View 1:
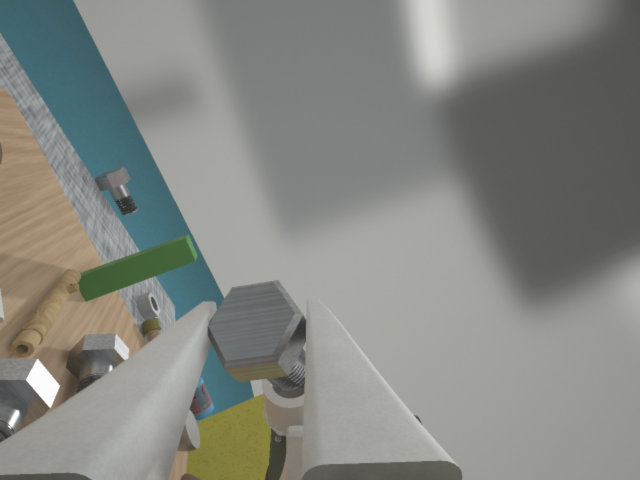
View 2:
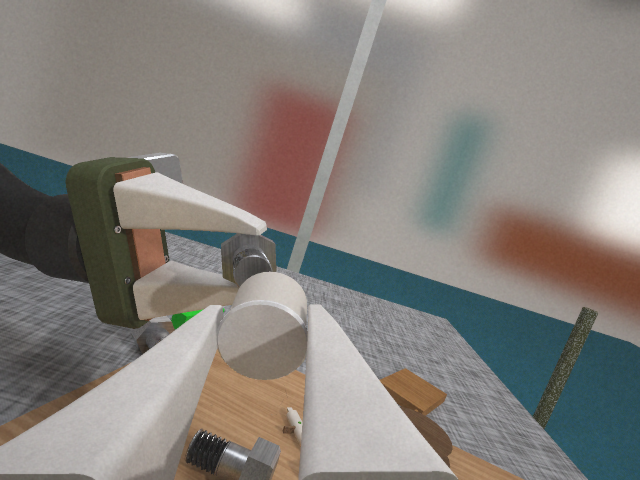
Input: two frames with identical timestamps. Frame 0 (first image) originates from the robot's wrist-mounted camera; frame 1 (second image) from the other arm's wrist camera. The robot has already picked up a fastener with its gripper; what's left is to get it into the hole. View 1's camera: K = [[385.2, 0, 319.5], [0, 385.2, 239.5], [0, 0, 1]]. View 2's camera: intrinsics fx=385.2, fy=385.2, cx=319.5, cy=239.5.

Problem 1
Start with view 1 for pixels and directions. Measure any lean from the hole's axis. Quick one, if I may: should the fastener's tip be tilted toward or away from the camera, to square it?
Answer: Toward

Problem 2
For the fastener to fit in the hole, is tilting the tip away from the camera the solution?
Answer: No

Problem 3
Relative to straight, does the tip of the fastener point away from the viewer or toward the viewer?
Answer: away

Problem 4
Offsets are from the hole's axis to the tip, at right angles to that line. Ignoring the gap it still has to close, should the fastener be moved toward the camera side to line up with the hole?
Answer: No

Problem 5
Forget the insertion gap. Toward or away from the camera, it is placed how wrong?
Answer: Too much toward the camera

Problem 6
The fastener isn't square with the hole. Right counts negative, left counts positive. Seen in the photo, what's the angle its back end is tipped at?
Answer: 13°

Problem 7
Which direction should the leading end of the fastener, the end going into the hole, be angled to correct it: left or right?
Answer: left

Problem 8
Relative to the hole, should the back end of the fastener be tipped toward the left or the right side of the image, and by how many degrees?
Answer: Toward the right side, 13 degrees
